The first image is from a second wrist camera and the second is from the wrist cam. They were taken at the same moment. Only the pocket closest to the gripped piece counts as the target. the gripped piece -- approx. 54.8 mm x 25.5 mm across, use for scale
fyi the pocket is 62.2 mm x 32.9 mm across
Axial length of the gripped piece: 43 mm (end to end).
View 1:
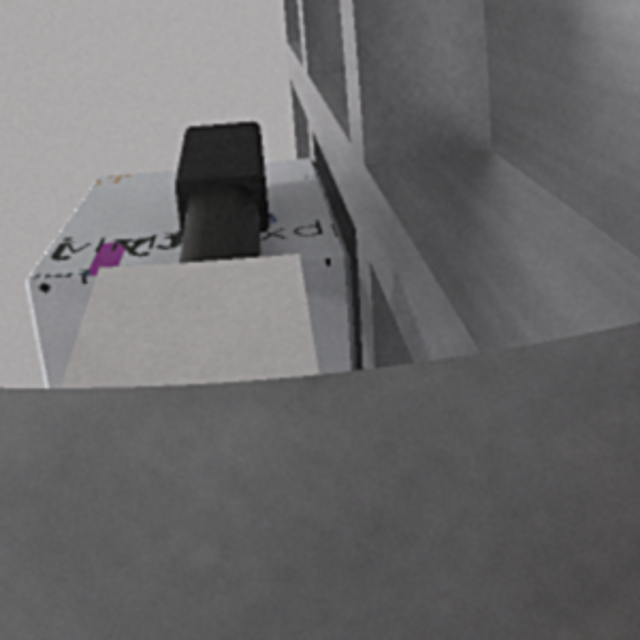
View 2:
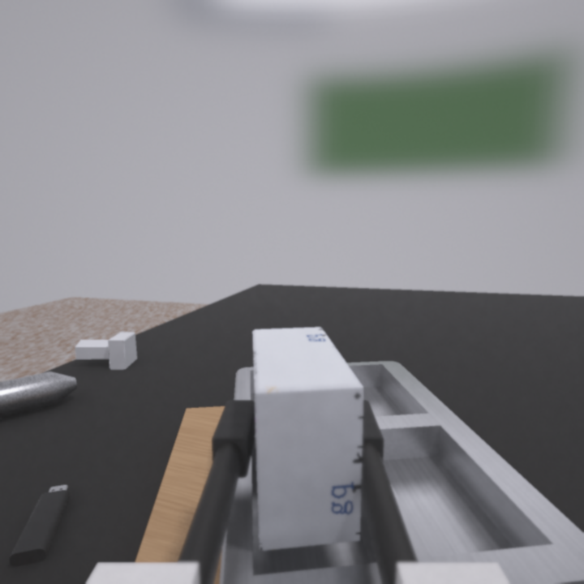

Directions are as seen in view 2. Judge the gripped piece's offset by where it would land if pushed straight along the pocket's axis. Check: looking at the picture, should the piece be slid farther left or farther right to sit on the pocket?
Farther right
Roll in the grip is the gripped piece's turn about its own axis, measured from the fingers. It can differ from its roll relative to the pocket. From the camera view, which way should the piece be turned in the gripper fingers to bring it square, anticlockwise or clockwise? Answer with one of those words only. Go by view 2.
clockwise
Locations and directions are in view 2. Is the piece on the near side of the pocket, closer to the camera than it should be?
No
